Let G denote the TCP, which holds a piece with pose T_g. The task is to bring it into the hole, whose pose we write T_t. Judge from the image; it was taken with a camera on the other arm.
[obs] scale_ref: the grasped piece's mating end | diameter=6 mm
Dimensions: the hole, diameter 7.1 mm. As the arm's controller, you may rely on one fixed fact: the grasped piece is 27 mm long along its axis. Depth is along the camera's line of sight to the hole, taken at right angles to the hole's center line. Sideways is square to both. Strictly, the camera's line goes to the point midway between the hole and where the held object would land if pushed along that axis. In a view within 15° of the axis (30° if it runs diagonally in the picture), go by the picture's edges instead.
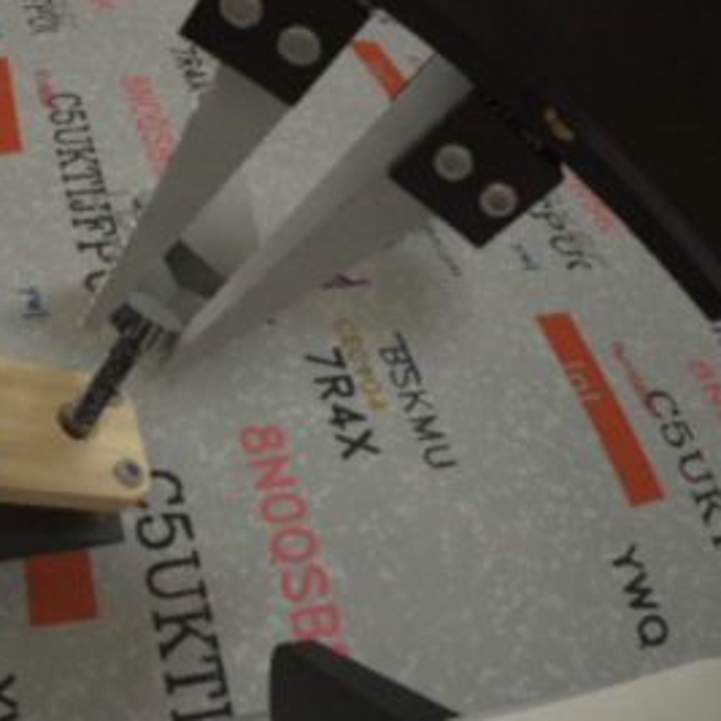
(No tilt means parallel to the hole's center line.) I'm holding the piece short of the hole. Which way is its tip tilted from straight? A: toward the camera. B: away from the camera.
A

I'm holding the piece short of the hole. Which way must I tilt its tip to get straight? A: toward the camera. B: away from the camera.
B

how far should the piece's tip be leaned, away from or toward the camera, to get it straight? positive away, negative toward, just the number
+19.2°
